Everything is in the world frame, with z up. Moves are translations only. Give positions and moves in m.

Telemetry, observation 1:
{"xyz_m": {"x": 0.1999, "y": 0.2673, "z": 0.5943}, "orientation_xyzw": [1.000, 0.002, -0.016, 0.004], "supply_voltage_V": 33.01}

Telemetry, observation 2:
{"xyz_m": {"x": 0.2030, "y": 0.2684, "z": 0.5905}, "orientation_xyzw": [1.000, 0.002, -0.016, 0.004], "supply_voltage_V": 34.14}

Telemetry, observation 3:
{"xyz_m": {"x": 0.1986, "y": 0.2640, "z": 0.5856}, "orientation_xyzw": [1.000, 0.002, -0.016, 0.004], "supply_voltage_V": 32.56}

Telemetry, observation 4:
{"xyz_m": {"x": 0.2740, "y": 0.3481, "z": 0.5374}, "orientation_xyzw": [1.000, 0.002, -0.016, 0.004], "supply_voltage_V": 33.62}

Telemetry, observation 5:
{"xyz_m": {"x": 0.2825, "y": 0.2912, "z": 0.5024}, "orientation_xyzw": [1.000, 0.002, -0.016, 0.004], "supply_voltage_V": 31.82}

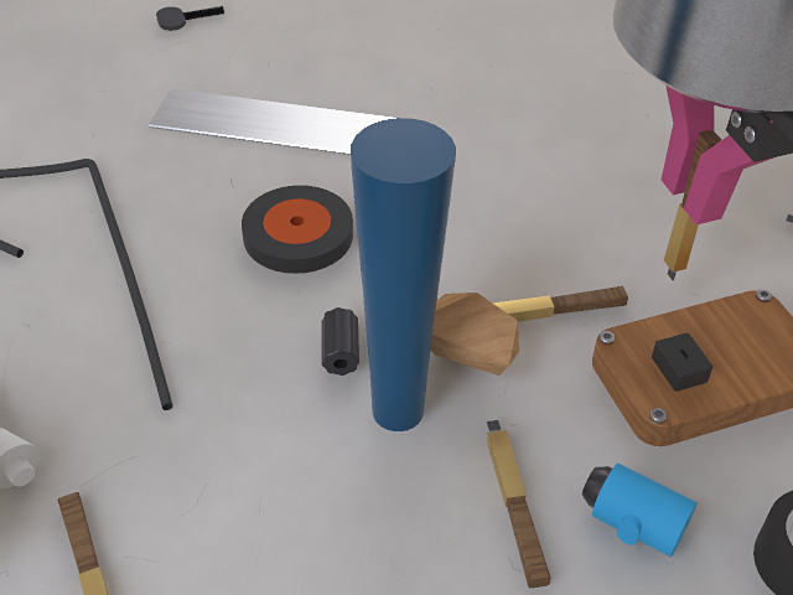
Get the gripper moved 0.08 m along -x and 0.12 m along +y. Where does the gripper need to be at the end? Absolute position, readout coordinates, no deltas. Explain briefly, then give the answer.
Now at {"x": 0.2825, "y": 0.2912, "z": 0.5024}
Move by {"x": -0.0800, "y": 0.1200, "z": 0.0000}
x: 0.2825 - 0.0800 = 0.2025
y: 0.2912 + 0.1200 = 0.4112
z: 0.5024 + 0.0000 = 0.5024
Answer: {"x": 0.2025, "y": 0.4112, "z": 0.5024}
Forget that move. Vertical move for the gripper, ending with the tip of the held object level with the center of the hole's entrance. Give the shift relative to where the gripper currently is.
{"x": 0.0000, "y": 0.0000, "z": -0.0059}
